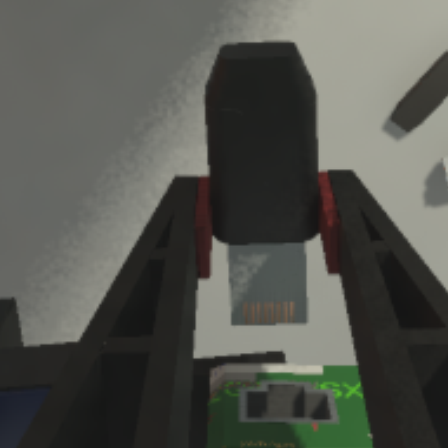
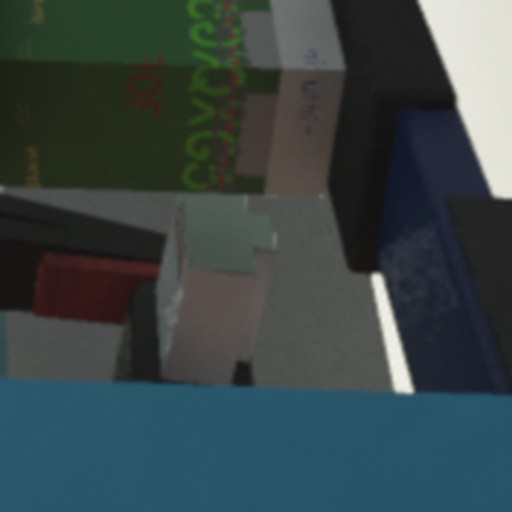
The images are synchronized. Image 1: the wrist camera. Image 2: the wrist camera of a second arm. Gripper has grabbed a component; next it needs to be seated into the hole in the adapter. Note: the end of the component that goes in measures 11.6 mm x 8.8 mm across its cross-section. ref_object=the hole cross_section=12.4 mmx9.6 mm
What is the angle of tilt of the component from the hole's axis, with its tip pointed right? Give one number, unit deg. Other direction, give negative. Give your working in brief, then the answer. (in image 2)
Tip at (218, 227)
20 mm back along its center line: (183, 373)
If it were straight, that would be at (201, 367)
The difference has a component of 17.7 px left
At about 9.92 px/mm, that's 17.7 / 9.92 = 1.8 mm
Its back end leans asin(1.8 / 20) = 5° that way, so its tip points right
=> 5

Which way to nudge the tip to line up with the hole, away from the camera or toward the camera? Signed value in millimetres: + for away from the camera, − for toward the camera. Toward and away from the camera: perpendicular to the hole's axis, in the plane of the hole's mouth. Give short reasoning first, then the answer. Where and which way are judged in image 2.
Image 2: tip at (218, 227), hole at (144, 118)
Image 1: tip at (268, 314), hole at (287, 405)
Let g be the gap along the axis, d the offset away from image 2's camera, and s the offset to the right in image 2
s ≈ 7.8 mm
In image 2 it looks 9.5 mm out along the axis: 0.75 g - 0.66 d + 0.02 s = 9.5
In image 1 it looks -3.0 mm across the axis (right is positive): 0.98 d - 0.19 s = -3.0
Solving: g = 11.1 mm, d = -1.5 mm
=> 1.5

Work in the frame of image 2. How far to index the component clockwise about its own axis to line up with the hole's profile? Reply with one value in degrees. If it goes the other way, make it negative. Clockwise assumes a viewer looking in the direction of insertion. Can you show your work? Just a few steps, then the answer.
Across its tip, its midline runs from (172, 222) to (263, 231)
Matched to the hole, that would run from (172, 222) to (263, 231)
So it's rolled about 0°
=> 0

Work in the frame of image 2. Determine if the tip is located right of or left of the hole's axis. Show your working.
Tip at (218, 227), hole at (144, 118)
Gap along the axis ≈ 11.0 mm
Pushed straight in, it lands at (228, 140)
Its miss has a component of 85.7 px right
Scale that way ≈ 10.94 px/mm
Offset = 85.7 / 10.94 = 7.8 mm
=> right
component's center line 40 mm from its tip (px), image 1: (258, 68)
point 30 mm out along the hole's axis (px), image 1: (289, 215)
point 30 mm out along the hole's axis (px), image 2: (126, 338)
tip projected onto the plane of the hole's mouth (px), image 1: (268, 379)
